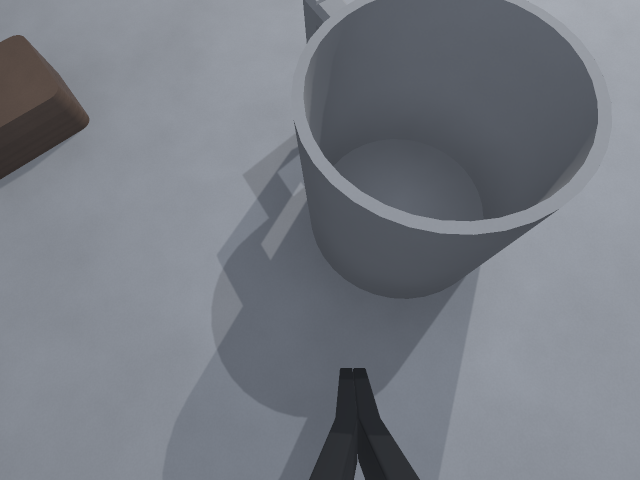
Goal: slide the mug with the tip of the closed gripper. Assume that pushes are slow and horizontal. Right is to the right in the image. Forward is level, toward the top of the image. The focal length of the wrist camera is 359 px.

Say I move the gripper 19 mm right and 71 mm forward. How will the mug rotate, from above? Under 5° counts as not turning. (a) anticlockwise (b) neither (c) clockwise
b

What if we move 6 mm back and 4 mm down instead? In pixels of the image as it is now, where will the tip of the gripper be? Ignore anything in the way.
[352, 404]

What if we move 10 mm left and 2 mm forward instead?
[327, 381]
